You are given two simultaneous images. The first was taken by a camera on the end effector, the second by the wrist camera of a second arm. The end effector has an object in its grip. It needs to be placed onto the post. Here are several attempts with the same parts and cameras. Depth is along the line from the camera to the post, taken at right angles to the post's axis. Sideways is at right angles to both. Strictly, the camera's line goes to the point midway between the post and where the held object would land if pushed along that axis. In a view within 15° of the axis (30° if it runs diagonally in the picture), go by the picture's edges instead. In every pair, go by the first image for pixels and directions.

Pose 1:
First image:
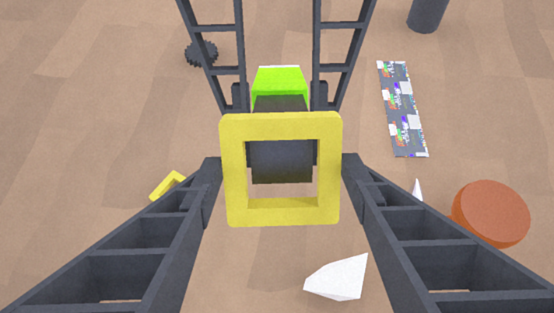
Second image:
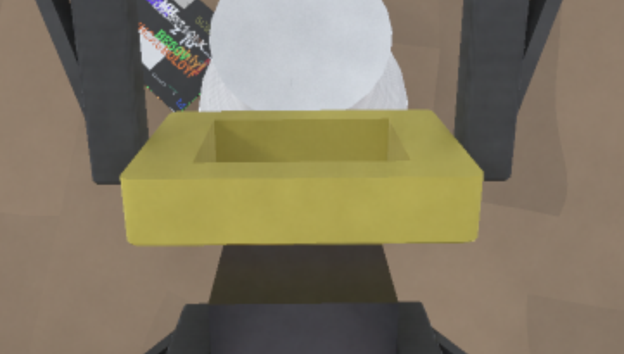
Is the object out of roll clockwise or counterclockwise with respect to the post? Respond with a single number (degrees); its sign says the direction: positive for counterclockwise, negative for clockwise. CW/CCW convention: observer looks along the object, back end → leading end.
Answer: 0

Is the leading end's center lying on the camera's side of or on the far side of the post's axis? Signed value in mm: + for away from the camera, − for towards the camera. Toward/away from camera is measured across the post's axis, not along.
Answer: 0.0

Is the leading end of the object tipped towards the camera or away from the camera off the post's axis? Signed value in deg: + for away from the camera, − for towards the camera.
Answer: 0

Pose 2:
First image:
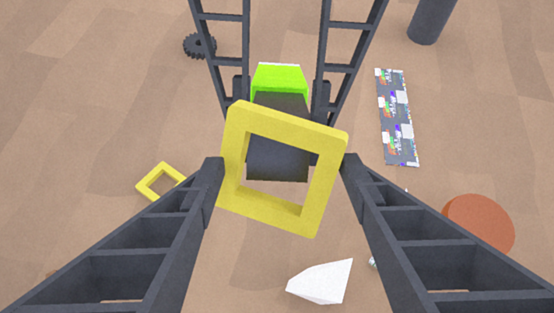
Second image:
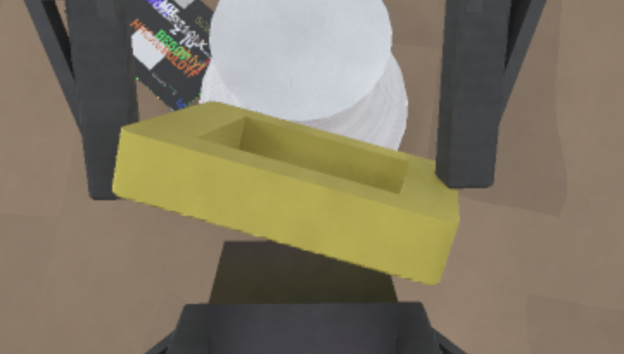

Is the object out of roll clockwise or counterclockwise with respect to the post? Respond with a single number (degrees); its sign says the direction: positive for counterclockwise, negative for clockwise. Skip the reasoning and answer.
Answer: -11

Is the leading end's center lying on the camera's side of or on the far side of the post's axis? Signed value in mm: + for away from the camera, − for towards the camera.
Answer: 2.0

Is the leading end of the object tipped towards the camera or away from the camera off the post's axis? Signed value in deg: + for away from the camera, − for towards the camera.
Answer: -2

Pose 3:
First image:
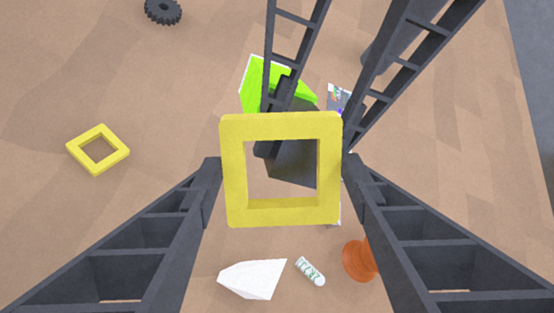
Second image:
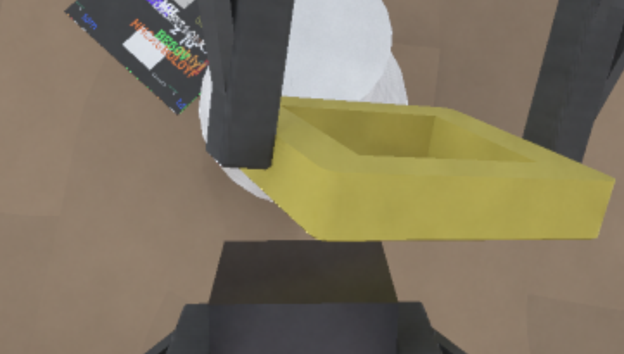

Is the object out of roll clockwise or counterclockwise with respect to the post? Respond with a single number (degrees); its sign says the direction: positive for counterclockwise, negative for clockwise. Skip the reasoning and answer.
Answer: 22

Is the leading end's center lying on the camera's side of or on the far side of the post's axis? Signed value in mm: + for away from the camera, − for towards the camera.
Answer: -7.9

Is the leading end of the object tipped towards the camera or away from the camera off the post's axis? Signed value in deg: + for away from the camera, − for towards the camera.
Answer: 6
